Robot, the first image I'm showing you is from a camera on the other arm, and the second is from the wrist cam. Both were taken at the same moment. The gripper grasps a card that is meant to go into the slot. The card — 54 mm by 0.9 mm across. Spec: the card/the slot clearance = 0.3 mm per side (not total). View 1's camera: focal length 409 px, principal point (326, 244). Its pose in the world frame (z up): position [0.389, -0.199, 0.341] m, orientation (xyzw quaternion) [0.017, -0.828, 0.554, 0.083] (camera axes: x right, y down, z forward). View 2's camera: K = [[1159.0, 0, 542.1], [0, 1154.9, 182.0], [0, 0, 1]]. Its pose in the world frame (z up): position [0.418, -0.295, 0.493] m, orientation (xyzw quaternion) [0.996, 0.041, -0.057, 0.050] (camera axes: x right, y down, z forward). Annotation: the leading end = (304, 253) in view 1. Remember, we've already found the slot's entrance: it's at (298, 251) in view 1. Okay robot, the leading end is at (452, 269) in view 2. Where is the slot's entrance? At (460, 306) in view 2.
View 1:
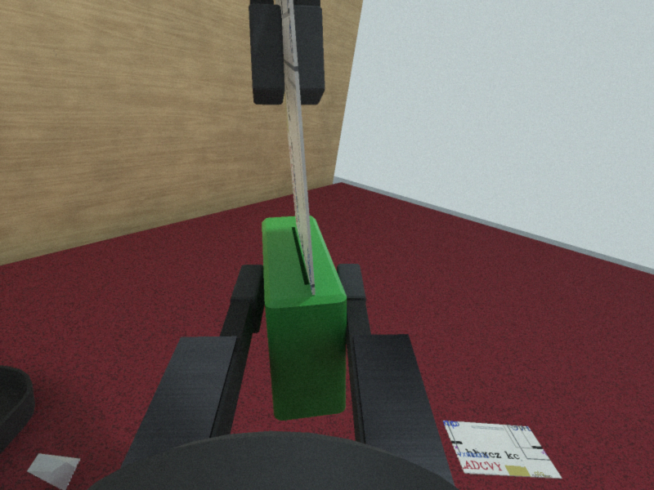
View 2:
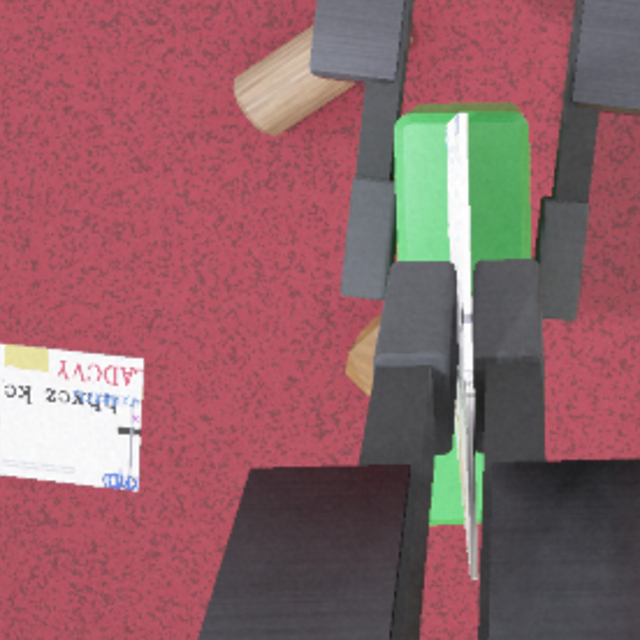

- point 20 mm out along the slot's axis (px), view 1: (296, 201)
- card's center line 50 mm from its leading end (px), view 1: (291, 112)
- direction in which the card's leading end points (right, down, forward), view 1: [0.05, 0.88, 0.46]
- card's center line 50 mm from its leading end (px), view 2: (459, 305)
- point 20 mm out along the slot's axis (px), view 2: (458, 331)
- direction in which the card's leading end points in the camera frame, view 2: [-0.10, -0.03, 0.99]
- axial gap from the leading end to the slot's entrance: 2.2 mm
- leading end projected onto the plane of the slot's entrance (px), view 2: (452, 266)
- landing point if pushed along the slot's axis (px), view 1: (304, 259)
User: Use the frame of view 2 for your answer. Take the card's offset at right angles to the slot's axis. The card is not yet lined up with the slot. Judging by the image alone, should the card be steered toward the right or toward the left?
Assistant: Toward the right
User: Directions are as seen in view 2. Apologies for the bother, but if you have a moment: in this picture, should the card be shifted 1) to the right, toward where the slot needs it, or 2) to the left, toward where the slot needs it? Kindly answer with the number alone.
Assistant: 1
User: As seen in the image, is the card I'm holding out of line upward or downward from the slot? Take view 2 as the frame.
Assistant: upward
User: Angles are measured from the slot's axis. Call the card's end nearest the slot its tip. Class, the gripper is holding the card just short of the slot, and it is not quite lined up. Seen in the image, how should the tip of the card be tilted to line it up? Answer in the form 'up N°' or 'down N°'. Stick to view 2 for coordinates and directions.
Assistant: up 4°
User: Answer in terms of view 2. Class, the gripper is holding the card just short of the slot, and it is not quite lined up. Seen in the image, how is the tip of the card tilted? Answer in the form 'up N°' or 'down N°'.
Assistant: down 4°
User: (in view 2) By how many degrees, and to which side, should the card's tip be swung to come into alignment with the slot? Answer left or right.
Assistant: 3 degrees, right
